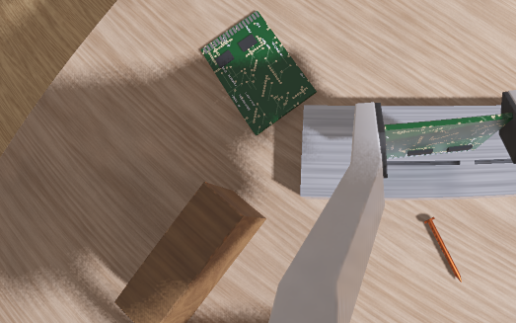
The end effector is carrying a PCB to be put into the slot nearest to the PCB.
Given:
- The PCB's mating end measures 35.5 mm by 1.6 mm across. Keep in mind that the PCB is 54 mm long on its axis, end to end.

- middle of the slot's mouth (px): (418, 163)
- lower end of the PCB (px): (427, 153)
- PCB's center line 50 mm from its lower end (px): (448, 124)
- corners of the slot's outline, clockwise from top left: (375, 161), (460, 160), (460, 164), (375, 165)

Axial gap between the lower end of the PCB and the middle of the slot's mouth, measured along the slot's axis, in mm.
Hard to tell when looking along the axis: roughly 17 to 38 mm. A side view would help.
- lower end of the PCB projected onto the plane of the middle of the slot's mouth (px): (422, 161)

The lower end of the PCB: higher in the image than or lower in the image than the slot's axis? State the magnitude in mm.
higher, 1 mm

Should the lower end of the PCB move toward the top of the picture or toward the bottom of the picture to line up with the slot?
down

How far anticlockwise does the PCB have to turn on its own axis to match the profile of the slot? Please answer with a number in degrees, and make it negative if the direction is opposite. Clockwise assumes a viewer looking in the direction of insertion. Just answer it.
-5
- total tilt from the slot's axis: 1°
